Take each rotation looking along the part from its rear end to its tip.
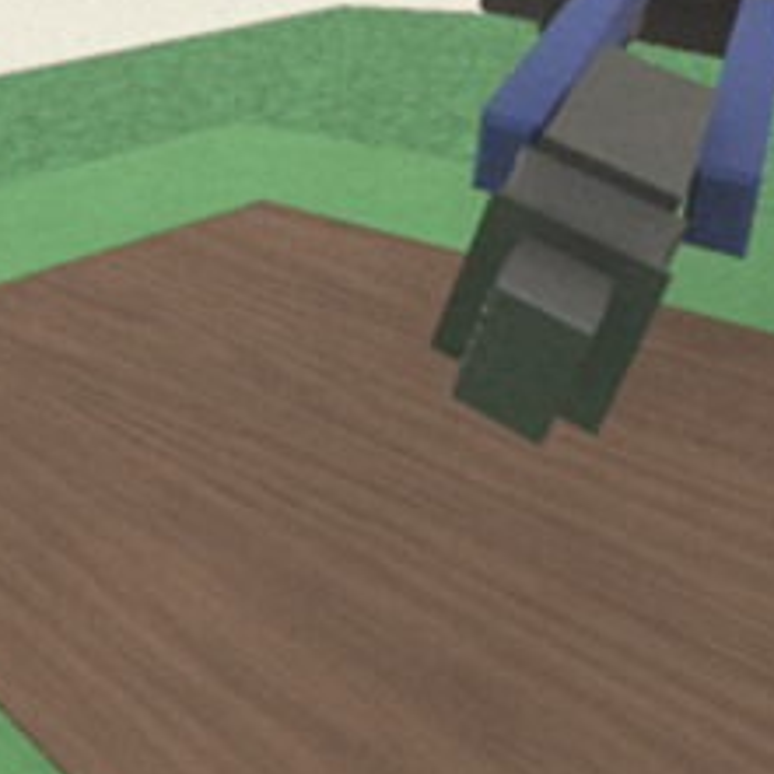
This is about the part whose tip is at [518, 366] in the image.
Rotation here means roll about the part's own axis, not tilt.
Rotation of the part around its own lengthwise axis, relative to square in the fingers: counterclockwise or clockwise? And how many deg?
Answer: Counterclockwise, 12.5 deg
